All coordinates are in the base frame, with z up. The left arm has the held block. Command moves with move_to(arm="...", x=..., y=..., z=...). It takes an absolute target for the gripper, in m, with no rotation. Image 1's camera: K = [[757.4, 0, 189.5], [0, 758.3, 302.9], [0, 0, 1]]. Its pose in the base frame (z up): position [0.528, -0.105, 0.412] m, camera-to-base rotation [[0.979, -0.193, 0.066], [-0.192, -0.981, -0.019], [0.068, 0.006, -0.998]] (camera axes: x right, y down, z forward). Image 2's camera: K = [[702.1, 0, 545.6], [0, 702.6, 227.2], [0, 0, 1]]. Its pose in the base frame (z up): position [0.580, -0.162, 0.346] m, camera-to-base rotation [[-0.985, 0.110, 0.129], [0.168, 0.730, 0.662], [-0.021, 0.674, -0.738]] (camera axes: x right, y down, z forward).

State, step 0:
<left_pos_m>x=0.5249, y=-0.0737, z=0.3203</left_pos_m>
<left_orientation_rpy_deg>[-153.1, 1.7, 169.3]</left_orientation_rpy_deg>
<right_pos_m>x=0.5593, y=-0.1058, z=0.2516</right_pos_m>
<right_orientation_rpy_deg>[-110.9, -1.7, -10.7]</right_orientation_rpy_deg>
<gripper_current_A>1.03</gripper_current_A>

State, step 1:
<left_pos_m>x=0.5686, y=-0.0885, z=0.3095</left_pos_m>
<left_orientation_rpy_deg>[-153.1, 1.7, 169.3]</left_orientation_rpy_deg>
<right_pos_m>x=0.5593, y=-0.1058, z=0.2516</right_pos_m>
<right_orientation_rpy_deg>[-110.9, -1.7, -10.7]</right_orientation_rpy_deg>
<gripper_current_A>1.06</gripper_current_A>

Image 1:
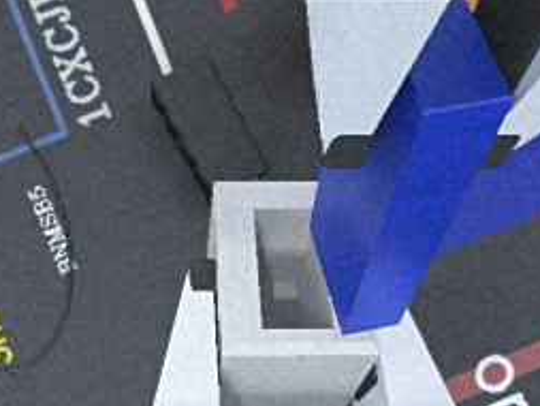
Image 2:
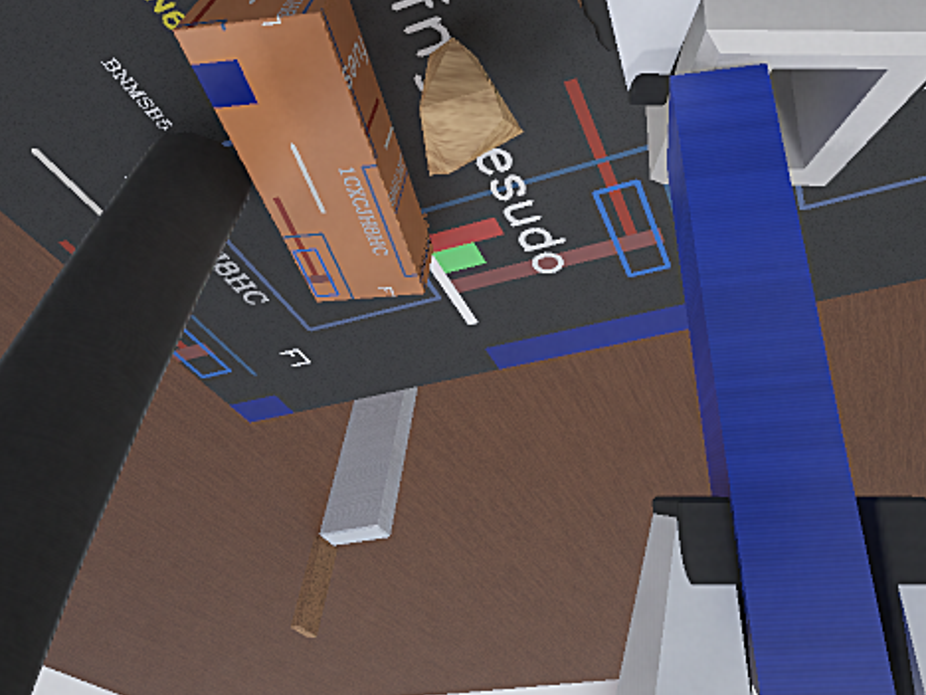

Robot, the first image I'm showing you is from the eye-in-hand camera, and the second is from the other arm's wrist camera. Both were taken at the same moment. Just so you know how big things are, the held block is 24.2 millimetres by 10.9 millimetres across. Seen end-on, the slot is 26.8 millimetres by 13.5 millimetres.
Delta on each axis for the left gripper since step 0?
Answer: x=0.0437, y=-0.0148, z=-0.0108

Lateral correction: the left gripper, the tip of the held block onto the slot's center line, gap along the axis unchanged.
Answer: move_to(arm="left", x=0.5578, y=-0.0844, z=0.3081)
